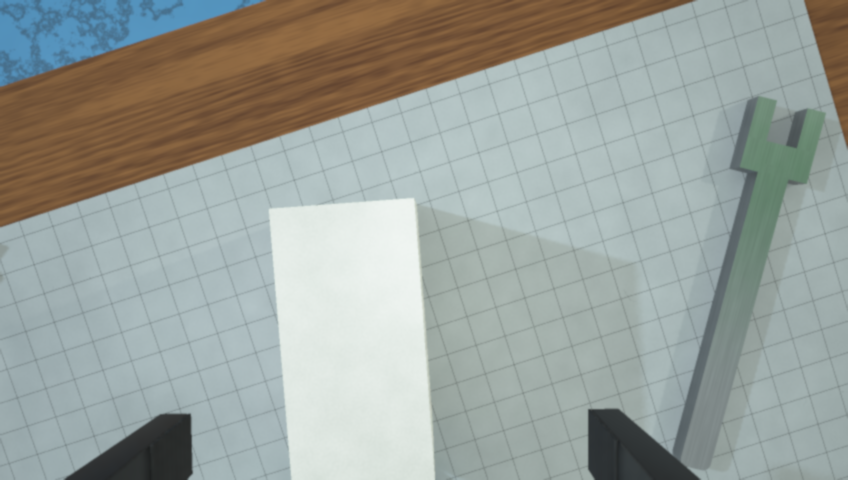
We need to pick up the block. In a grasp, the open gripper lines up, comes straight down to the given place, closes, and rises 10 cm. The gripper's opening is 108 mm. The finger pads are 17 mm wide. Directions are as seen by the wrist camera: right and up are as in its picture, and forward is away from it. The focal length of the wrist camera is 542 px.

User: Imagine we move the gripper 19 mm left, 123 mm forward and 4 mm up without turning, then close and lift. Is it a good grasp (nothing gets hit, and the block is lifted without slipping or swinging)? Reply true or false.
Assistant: true

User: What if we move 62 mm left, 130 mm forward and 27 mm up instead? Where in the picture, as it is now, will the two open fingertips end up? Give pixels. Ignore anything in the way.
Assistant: (180, 296) and (391, 293)

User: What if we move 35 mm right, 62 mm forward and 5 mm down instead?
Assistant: (350, 397) and (629, 394)
